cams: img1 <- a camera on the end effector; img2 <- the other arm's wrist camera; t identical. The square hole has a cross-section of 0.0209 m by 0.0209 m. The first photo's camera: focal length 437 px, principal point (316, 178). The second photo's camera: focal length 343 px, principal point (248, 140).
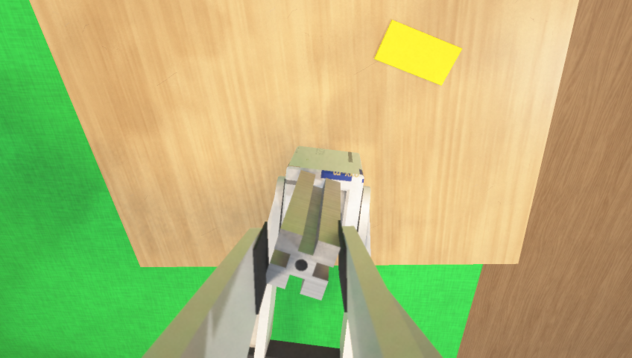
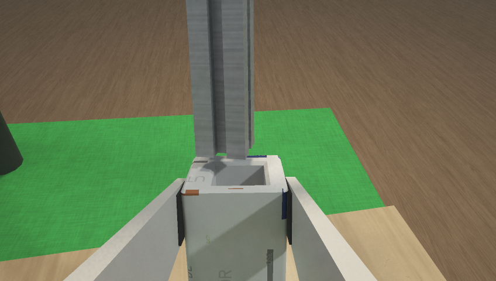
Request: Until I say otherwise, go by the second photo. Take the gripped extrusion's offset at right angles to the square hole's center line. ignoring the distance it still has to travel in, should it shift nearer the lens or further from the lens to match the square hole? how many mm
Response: nearer the lens, 9.1 mm
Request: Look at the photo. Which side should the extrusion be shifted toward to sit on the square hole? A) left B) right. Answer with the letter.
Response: B
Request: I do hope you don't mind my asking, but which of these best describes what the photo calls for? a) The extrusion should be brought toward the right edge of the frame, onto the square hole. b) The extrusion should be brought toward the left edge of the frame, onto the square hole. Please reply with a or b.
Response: a
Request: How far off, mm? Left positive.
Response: 4.8 mm
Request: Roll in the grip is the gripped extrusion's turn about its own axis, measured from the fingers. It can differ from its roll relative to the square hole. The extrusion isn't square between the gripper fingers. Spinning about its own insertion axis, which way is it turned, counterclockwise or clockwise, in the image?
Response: clockwise
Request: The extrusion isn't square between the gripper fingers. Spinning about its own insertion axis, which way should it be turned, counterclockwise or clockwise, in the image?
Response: counterclockwise
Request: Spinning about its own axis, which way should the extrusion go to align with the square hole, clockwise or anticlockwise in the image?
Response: It should go anticlockwise.
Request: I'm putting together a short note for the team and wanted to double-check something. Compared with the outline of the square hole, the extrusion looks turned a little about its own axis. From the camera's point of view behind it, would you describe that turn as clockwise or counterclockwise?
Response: Clockwise
